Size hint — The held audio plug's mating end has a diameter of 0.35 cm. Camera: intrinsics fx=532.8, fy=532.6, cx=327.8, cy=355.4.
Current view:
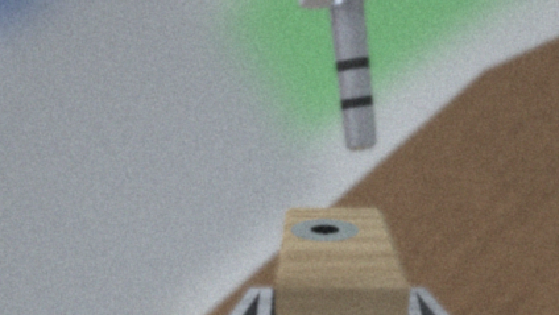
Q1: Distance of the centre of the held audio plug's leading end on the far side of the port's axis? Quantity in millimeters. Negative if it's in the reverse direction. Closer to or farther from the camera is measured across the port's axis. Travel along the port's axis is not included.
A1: -6.7
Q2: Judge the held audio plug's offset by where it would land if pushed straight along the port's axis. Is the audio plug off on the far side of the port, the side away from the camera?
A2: No
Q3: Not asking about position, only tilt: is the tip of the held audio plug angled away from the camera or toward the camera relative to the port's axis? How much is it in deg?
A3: 6° toward
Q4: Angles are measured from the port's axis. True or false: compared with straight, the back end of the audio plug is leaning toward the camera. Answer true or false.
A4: false
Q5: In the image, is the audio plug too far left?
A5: No
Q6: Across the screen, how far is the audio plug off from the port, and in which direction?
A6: 4.2 mm to the right
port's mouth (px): (324, 229)
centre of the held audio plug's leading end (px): (361, 149)
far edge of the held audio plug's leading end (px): (361, 148)
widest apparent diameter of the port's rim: 29 px
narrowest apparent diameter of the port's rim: 10 px
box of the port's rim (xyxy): [310, 225, 339, 234]
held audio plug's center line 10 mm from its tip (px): (350, 44)
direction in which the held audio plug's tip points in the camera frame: [0.14, 0.89, 0.43]
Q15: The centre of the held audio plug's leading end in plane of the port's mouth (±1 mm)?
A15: no
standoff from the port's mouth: 11.3 mm
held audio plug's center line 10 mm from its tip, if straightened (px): (366, 43)
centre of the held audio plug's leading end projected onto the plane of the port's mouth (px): (357, 248)
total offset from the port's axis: 7.8 mm
